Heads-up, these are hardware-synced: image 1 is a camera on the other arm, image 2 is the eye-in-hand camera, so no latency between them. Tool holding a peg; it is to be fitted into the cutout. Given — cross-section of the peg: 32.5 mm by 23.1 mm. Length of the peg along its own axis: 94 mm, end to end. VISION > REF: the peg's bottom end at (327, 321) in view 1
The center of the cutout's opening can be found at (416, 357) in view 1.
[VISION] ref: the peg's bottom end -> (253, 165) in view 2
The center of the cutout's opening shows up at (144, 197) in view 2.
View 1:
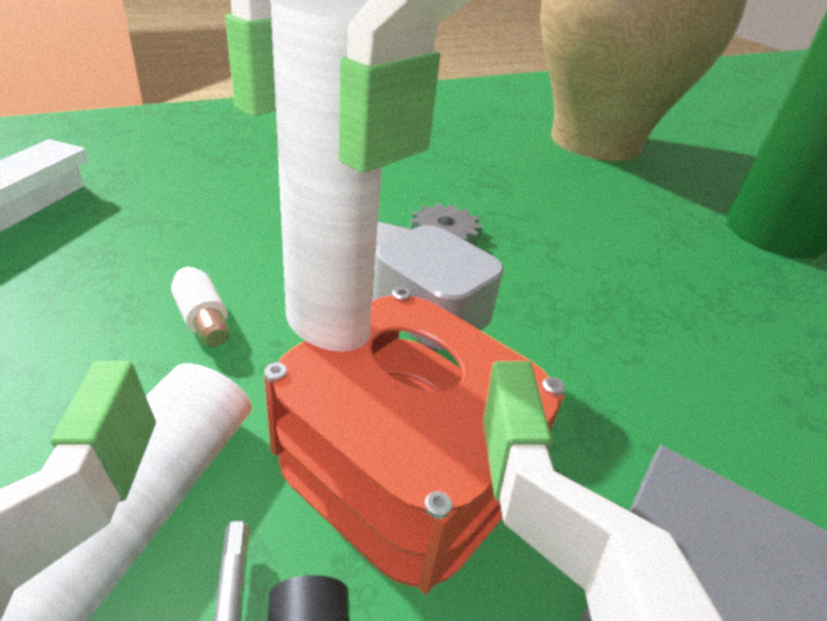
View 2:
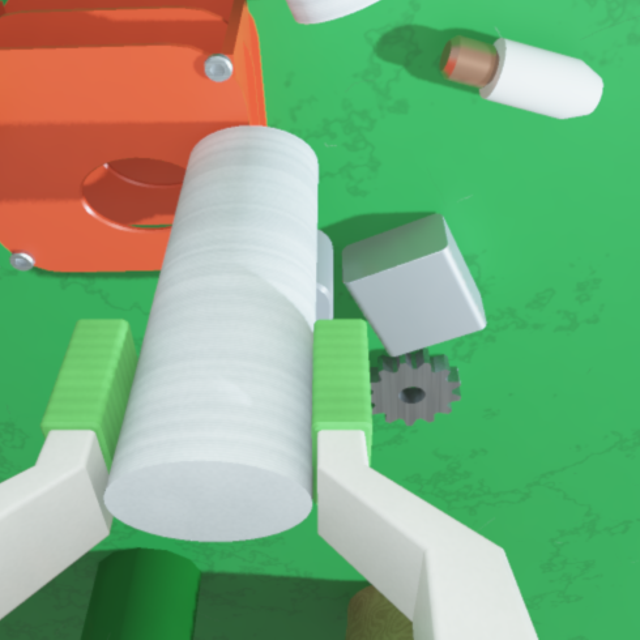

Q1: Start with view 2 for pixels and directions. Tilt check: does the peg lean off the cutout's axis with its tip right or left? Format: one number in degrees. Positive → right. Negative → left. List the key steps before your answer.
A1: Tip at (253, 165)
50 mm back along its center line: (235, 304)
If it were straight, that would be at (235, 304)
The difference has a component of 0.1 px left
At about 4.98 px/mm, that's 0.1 / 4.98 = 0.0 mm
Its tail end leans asin(0.0 / 50) = 0° that way
=> 0
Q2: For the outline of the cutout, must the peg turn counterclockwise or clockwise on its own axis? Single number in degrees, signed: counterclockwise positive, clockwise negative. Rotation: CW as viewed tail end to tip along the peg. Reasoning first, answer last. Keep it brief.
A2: Across its tip, its midline runs from (190, 165) to (317, 165)
Matched to the cutout, that would run from (190, 167) to (317, 163)
So it's rolled about 2° clockwise
=> 2
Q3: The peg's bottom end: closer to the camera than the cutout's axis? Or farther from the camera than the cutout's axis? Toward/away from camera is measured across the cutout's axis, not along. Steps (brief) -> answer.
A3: View 2: tip at (253, 165), cutout at (144, 197)
View 1: tip at (327, 321), cutout at (416, 357)
Let g be the gap along the axis, d the offset away from view 2's camera, and s the offset to the right in view 2
s ≈ 25.3 mm
In view 2 it looks -15.8 mm out along the axis: 0.62 g + 0.78 d - 0.08 s = -15.8
In view 1 it looks -30.7 mm across the axis (right is positive): 0.8 d - 0.6 s = -30.7
Solving: g = 2.2 mm, d = -19.4 mm
=> Closer
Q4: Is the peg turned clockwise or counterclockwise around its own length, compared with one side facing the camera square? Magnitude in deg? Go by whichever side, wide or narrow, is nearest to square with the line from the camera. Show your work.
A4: Across its tip, its midline runs from (190, 165) to (317, 165)
Square to the camera, that would run from (189, 156) to (316, 174)
So it's rolled about 10° counterclockwise
=> Counterclockwise, 10 degrees
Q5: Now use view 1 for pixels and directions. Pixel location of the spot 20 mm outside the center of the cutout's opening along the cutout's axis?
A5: (423, 308)
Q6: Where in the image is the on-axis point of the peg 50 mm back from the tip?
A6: (329, 182)
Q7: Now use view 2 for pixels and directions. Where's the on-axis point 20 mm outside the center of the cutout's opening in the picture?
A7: (128, 245)
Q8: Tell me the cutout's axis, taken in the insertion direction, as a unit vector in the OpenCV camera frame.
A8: [0.00, -0.64, 0.76]
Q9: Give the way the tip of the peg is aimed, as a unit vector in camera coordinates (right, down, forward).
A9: [0.00, -0.64, 0.76]
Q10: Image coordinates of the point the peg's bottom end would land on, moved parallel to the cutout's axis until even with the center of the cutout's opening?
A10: (254, 160)
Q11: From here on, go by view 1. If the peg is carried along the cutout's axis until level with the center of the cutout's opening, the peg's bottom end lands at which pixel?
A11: (327, 326)
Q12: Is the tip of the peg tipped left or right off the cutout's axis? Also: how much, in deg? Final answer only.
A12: 0 degrees
